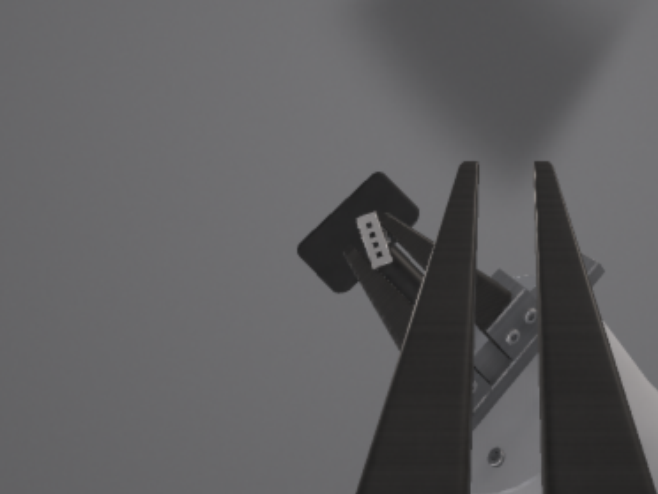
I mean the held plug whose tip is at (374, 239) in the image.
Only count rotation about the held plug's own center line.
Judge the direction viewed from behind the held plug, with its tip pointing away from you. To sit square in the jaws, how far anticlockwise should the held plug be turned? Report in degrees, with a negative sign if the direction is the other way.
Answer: -24
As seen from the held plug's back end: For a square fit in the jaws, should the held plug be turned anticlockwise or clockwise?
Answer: clockwise
